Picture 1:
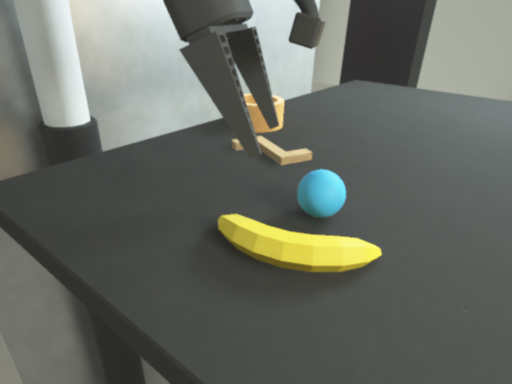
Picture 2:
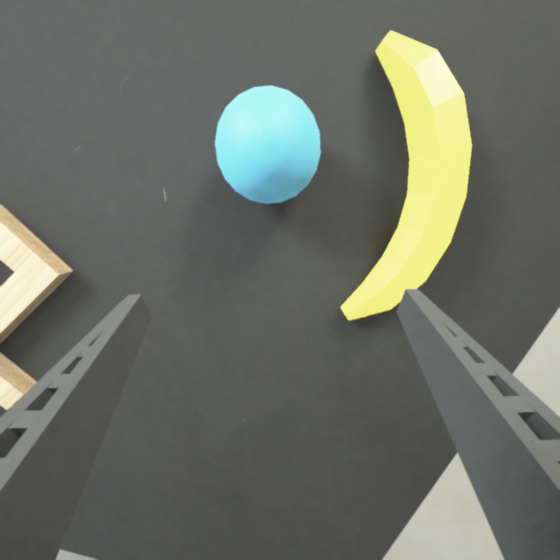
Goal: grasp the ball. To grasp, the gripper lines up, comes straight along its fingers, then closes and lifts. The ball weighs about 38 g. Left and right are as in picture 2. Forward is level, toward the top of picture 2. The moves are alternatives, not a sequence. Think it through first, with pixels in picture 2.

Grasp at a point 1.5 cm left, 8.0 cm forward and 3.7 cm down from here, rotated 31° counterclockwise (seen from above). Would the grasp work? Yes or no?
Open fingertips: (151, 150) and (329, 23)
Their height above the table: 4.0 cm
Way in: clear.
The fingers overlap it by 0.7 cm from their tips.
They only catch its edge, so the first finger pushes it aside.
Answer: No

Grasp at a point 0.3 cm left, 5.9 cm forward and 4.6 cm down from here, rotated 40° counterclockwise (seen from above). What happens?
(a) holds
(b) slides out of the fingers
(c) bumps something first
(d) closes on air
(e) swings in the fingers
Open fingertips: (198, 213) and (340, 80)
Their height above the table: 3.1 cm
Way in: clear.
The fingers overlap it by 1.9 cm from their tips.
Width at the pads: 4.7 cm
Once gripped, the pads press on it about 10° from head-on.
Weight: about 38 g
Center of mass: (268, 150)
The pads can hold that.
Answer: a

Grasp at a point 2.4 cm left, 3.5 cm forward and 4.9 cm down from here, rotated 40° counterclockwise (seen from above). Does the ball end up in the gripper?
Open fingertips: (162, 262) and (292, 141)
Their height above the table: 2.9 cm
Way in: a finger hits the ball at (304, 143).
Answer: No.
